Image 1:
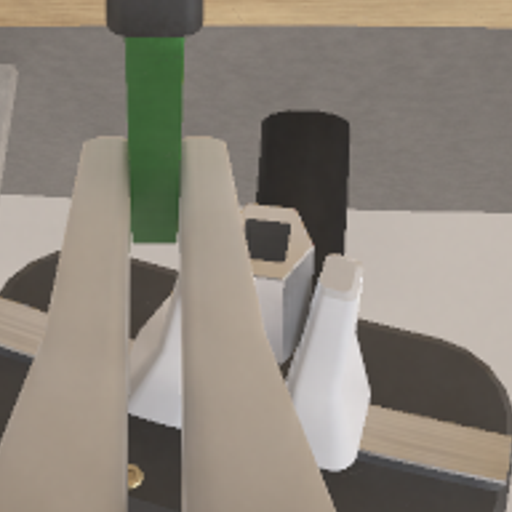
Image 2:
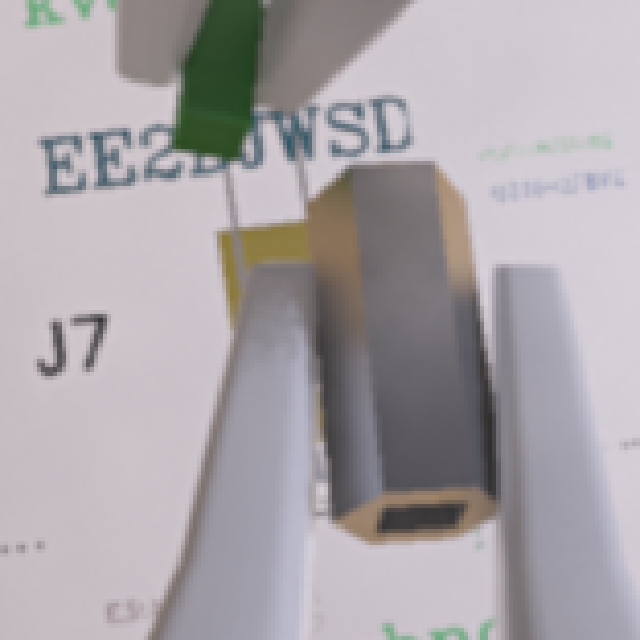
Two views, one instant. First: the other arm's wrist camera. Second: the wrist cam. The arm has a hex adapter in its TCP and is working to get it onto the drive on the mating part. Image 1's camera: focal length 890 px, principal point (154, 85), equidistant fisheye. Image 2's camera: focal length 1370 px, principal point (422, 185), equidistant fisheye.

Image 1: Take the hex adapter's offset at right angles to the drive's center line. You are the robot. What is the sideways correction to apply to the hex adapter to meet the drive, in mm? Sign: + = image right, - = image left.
-15.8 mm
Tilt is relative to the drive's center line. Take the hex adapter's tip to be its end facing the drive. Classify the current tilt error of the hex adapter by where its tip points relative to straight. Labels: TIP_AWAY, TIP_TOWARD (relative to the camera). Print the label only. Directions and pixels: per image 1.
TIP_TOWARD
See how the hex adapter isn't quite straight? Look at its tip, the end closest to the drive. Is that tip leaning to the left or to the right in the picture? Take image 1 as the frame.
Left
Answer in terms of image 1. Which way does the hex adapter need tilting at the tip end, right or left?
Right
